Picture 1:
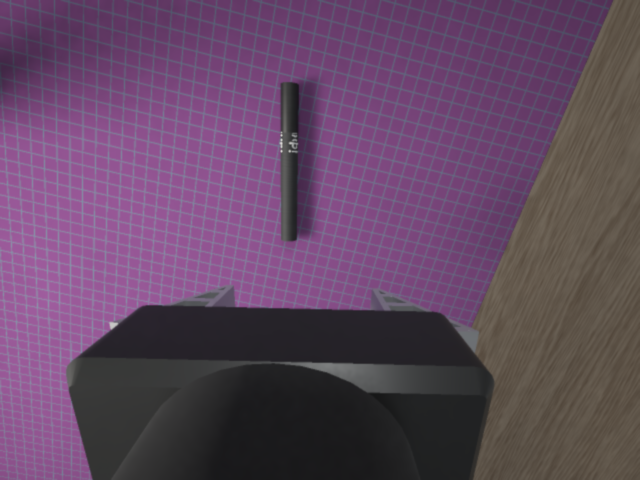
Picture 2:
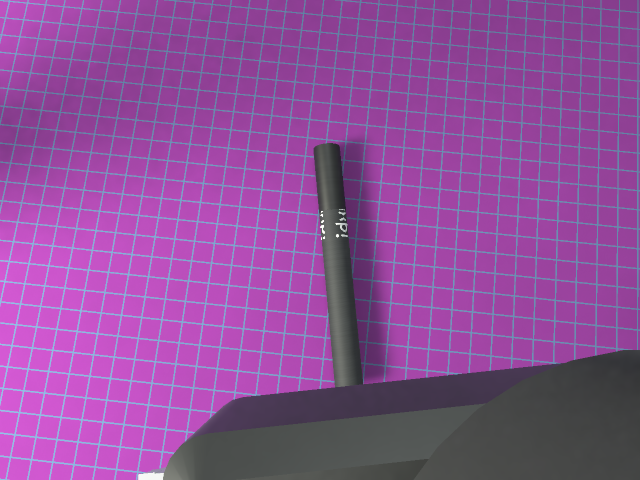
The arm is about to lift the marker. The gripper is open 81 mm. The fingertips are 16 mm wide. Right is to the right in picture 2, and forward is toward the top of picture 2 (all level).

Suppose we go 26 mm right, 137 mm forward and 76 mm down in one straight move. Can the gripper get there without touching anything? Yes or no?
Yes
